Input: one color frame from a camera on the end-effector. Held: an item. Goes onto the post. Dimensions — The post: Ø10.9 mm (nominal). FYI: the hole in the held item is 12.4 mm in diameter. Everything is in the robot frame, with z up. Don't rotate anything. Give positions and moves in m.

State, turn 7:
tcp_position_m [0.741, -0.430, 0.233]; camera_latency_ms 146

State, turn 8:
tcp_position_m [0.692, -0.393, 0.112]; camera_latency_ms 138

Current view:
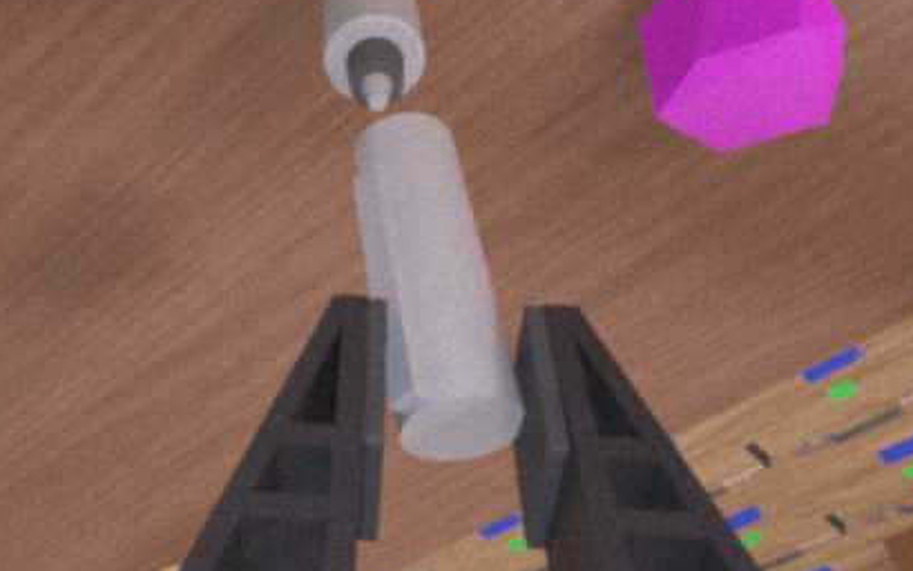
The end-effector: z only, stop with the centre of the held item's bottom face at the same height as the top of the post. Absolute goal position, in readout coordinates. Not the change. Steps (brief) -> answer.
Now at [0.692, -0.393, 0.112]
Move by [0.000, 0.000, -0.017]
x: 0.692 + 0.000 = 0.692
y: -0.393 + 0.000 = -0.393
z: 0.112 - 0.017 = 0.095
Final answer: [0.692, -0.393, 0.095]

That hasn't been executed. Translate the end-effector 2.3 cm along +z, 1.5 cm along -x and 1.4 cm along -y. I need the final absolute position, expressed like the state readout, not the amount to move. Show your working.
Now at [0.692, -0.393, 0.112]
Move by [-0.015, -0.014, 0.023]
x: 0.692 - 0.015 = 0.677
y: -0.393 - 0.014 = -0.407
z: 0.112 + 0.023 = 0.135
Final answer: [0.677, -0.407, 0.135]

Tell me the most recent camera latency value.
138 ms
